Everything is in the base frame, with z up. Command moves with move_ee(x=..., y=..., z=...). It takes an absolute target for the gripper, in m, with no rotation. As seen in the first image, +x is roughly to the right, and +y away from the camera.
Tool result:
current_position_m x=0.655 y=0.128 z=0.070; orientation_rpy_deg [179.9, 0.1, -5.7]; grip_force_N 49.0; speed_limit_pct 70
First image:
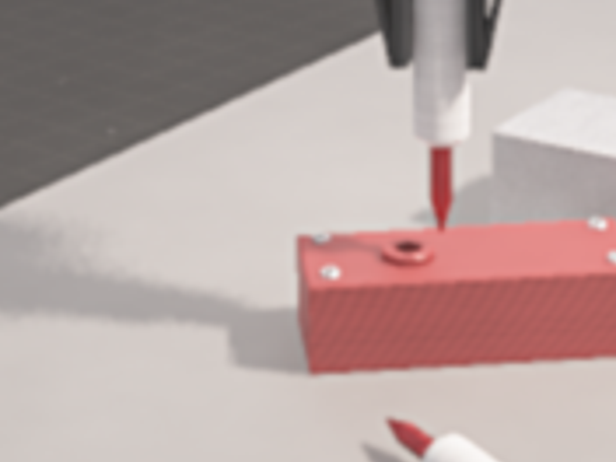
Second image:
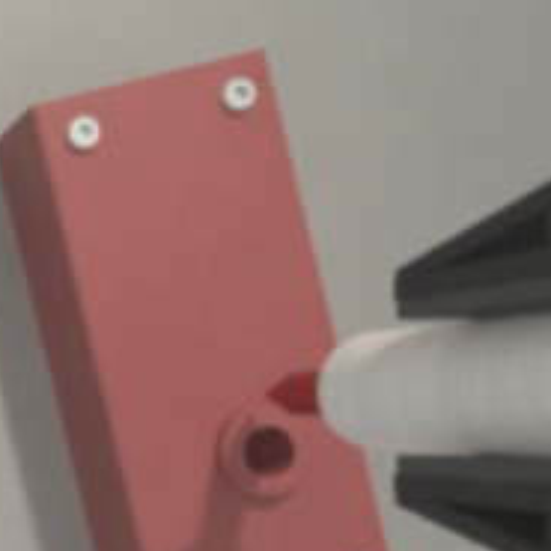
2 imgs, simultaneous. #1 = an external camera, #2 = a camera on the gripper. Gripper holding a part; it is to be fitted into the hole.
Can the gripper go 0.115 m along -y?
move_ee(x=0.655, y=0.013, z=0.070)
